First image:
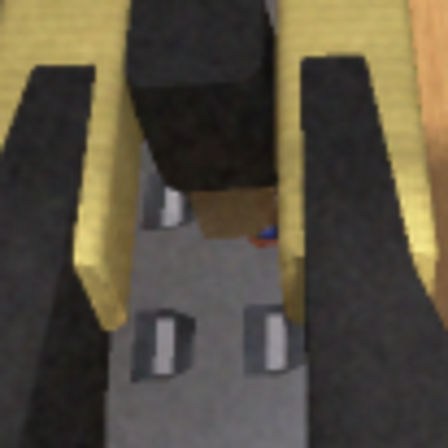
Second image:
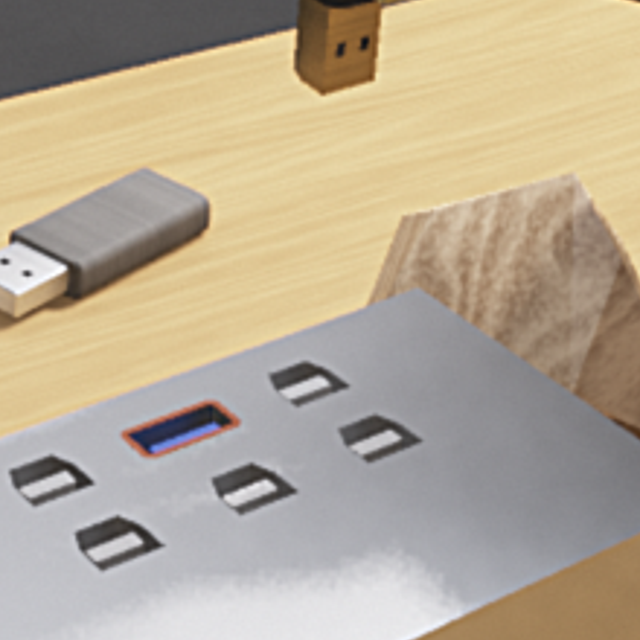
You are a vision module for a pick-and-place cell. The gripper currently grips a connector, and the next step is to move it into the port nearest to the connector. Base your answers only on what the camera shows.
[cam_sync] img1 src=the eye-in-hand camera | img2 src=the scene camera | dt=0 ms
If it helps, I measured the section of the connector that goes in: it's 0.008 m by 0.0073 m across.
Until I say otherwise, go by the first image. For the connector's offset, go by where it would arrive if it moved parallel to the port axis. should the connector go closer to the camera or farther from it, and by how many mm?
farther from the camera, 0.8 mm
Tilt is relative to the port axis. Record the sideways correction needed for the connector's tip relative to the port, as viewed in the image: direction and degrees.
Left, 2°
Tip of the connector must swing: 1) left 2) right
1
